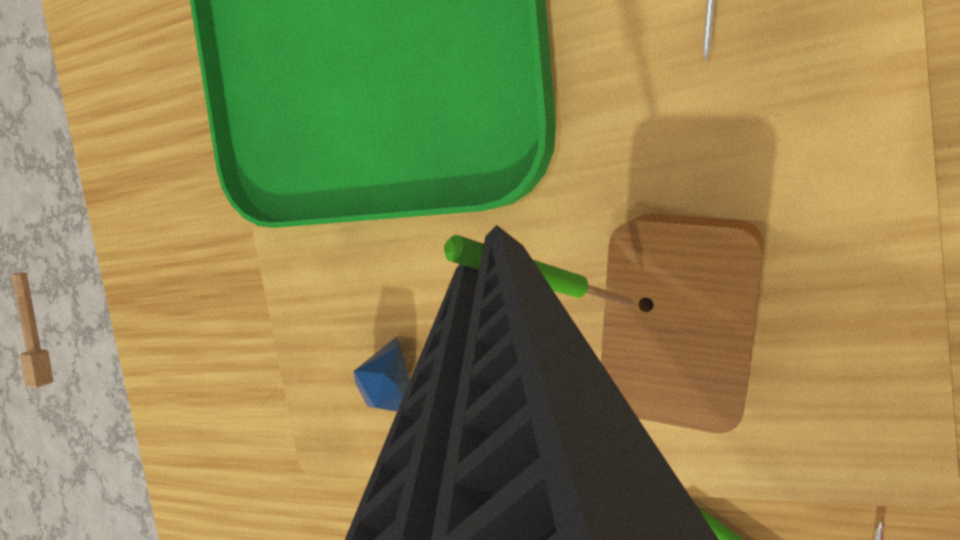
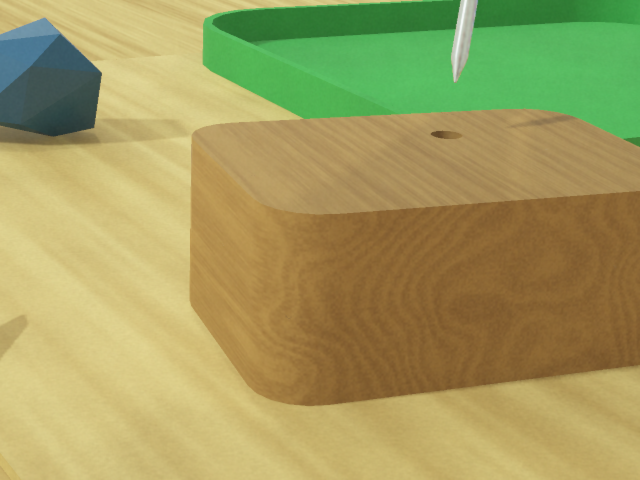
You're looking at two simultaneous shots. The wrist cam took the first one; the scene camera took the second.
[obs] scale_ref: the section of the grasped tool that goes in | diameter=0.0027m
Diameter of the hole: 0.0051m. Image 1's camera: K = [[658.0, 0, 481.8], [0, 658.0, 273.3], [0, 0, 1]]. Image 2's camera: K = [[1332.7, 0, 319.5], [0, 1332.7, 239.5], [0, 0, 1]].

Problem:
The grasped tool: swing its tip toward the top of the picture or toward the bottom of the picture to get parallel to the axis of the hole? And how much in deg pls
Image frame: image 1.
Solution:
19 degrees up

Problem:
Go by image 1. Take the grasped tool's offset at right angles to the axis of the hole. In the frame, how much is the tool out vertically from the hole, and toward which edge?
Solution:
1.9 mm, toward the top edge

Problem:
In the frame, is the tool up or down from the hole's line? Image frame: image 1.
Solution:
It's up from the line in the frame.
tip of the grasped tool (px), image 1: [635, 303]
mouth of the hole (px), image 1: [646, 304]
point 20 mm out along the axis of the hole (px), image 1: [633, 318]
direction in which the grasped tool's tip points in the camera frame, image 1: [0.72, 0.20, 0.66]
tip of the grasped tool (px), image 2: [455, 82]
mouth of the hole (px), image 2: [446, 134]
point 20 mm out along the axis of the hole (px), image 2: [456, 9]
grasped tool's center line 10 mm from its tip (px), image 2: [465, 23]
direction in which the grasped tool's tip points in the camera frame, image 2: [-0.18, 0.96, -0.19]
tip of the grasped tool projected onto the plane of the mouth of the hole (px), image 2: [451, 131]
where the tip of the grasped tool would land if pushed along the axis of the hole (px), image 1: [640, 298]

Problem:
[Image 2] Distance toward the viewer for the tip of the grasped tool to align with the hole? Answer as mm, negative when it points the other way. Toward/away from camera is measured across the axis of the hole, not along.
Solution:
2.6

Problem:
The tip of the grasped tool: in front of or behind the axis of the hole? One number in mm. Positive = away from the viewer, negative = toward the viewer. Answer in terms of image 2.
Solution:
2.6
